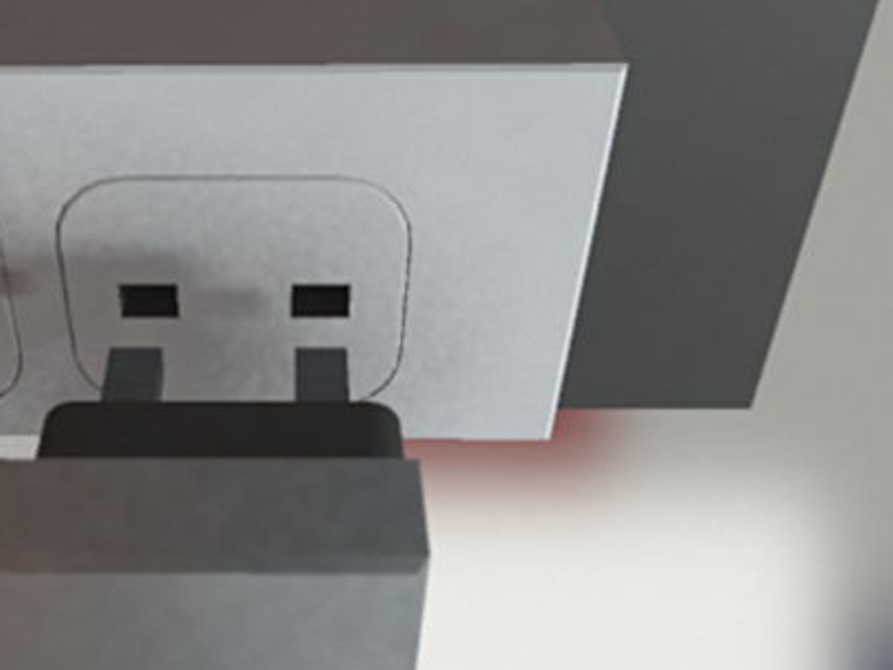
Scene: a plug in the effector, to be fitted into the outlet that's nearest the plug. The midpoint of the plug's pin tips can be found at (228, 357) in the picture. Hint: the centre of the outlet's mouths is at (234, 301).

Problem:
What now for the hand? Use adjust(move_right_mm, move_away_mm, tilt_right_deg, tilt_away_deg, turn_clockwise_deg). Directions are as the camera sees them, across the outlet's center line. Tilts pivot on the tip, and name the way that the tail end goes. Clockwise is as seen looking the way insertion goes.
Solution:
adjust(0.2, 0.0, 0, 0, 0)

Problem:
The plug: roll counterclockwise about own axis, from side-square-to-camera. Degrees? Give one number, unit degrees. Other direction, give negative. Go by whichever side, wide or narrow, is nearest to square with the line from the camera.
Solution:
5

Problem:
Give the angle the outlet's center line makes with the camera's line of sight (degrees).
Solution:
35

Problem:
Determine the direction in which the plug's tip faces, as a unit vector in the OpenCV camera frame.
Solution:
[0.02, -0.68, 0.73]

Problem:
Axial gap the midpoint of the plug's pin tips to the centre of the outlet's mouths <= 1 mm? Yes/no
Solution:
no

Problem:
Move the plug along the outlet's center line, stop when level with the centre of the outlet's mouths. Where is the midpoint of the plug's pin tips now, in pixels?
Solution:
(232, 301)

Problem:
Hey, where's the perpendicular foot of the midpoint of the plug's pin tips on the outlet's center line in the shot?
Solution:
(230, 357)
